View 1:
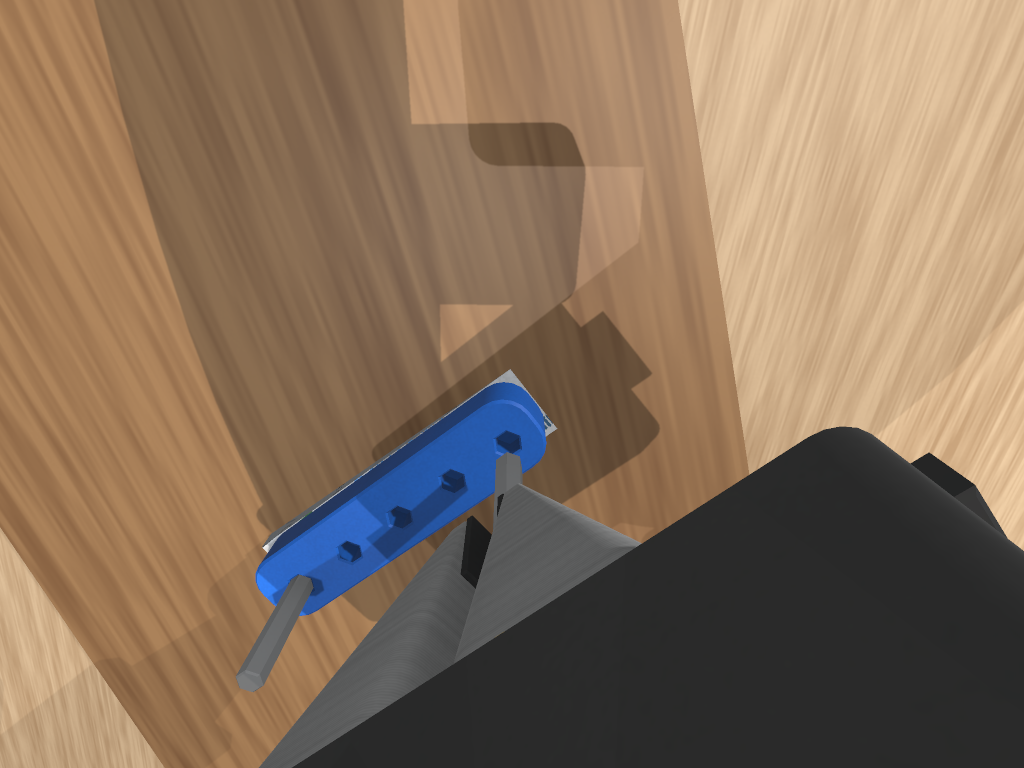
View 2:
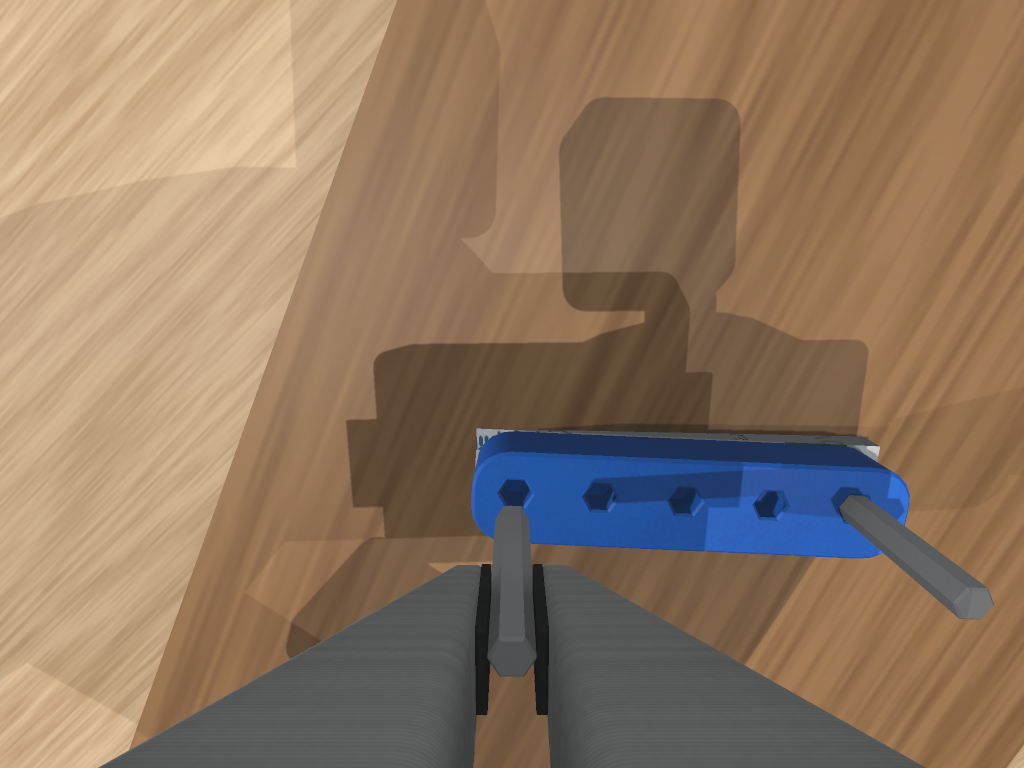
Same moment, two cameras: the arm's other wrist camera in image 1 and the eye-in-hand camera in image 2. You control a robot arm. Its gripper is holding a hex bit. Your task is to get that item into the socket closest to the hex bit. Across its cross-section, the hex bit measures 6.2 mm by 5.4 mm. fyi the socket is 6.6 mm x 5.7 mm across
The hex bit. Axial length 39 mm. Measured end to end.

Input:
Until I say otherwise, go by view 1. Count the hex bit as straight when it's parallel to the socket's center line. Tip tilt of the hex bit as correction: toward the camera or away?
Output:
As correction, the tip should be tilted 2° away from the camera.
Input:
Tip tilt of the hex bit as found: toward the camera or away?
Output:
As found, the tip is tilted 2° toward the camera.
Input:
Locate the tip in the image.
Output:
(509, 463)
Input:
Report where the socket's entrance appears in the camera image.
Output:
(507, 444)
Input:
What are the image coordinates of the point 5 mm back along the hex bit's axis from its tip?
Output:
(509, 474)
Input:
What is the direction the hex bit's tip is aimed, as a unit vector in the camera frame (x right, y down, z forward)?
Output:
[0.00, -0.37, 0.93]
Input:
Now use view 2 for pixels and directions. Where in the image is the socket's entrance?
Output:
(516, 494)
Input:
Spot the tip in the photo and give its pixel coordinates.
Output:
(511, 518)
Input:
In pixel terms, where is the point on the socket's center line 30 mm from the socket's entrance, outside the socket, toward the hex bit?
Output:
(513, 576)
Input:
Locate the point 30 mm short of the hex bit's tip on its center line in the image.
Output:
(511, 612)
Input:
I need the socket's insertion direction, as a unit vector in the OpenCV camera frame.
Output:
[0.02, -0.24, 0.97]
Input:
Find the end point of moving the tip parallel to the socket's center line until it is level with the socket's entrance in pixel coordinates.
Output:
(512, 493)
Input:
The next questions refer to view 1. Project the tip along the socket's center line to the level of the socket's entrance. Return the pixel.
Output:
(509, 443)
